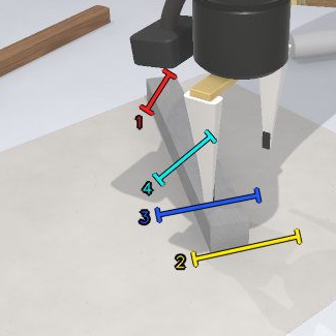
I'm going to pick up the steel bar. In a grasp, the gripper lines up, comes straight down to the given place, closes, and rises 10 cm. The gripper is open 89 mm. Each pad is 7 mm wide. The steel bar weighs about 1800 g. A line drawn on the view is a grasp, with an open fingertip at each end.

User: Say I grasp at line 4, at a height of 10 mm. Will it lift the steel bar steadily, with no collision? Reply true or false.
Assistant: false
